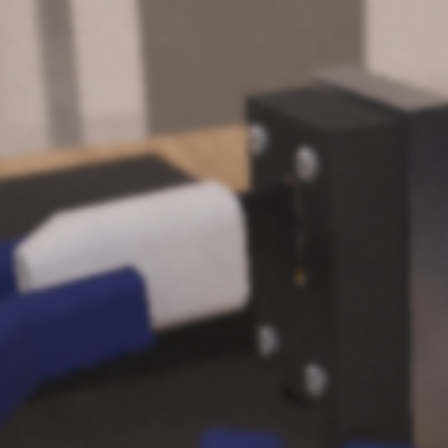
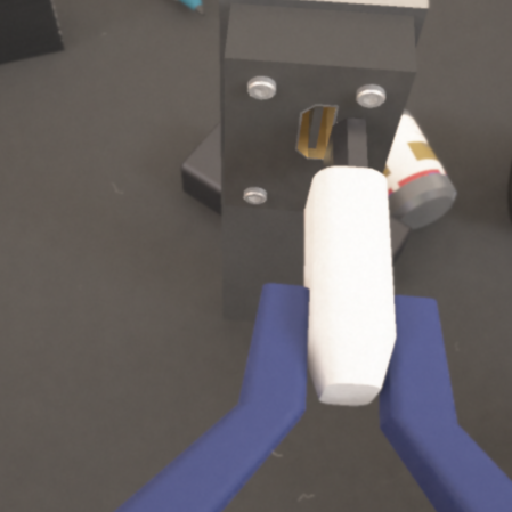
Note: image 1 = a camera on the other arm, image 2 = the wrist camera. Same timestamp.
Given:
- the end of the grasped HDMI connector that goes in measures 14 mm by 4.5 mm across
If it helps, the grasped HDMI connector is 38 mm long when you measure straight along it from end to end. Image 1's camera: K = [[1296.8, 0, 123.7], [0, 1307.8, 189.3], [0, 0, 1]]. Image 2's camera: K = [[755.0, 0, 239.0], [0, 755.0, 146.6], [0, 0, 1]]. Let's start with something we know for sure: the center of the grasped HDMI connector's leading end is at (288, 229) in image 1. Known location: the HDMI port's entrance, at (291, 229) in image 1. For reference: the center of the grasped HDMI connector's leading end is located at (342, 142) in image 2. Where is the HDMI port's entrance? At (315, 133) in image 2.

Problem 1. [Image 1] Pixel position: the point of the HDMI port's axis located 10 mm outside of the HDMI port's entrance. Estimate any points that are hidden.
(226, 241)
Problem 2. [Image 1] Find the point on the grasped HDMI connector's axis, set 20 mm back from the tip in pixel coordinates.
(154, 261)
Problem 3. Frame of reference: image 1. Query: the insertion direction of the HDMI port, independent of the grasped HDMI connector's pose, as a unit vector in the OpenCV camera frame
[0.94, -0.16, 0.29]
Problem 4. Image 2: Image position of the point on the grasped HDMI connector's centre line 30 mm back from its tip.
(347, 333)
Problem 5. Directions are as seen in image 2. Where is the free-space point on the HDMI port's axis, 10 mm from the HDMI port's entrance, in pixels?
(313, 187)
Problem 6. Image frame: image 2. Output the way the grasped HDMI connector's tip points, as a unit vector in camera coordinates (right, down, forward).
[0.05, -0.85, 0.53]
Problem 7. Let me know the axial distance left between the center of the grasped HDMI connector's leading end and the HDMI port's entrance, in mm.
2 mm
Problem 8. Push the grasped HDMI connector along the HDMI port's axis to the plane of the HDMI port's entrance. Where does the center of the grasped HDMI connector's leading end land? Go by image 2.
(342, 129)
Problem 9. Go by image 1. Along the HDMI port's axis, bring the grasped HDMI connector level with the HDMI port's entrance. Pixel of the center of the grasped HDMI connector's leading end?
(304, 226)
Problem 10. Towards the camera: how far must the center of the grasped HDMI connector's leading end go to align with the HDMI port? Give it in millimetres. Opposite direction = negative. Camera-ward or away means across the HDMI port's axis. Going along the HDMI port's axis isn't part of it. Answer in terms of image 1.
-4
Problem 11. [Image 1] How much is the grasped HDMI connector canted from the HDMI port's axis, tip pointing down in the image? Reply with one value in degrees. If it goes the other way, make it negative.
-2
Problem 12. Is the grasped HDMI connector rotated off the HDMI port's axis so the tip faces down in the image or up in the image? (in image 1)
up
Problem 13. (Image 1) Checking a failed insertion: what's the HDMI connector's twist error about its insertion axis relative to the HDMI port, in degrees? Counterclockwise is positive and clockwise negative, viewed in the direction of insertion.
-2°
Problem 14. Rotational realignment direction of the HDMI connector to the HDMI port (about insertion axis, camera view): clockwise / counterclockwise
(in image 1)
counterclockwise
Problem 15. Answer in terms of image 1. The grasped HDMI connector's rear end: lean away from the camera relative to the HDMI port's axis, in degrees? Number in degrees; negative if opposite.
-1
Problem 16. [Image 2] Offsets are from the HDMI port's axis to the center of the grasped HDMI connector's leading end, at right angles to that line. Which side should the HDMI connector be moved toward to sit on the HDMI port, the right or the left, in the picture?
left
